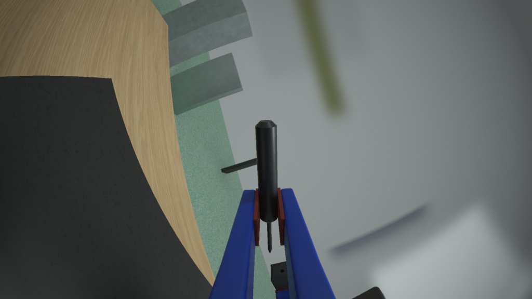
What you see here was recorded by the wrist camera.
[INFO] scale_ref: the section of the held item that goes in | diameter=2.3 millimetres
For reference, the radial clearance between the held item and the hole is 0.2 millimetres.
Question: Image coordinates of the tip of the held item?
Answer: (270, 253)
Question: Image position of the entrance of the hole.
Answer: (282, 271)
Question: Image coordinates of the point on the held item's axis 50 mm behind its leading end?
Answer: (267, 178)
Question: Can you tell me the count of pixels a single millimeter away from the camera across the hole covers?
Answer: 1.1
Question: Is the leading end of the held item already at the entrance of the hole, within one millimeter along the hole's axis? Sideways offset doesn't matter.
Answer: No
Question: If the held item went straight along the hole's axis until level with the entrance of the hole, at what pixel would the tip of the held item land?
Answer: (277, 269)
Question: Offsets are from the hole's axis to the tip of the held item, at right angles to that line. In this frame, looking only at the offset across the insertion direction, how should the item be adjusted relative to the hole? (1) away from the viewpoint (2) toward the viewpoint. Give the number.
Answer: 2
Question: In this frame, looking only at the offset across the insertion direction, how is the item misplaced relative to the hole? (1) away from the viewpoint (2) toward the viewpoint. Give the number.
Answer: 1
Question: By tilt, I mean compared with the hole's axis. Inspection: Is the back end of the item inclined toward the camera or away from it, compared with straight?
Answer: The back end is inclined 7° toward the camera.
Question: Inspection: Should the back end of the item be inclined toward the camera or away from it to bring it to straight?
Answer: The back end should be inclined 7° away from the camera.
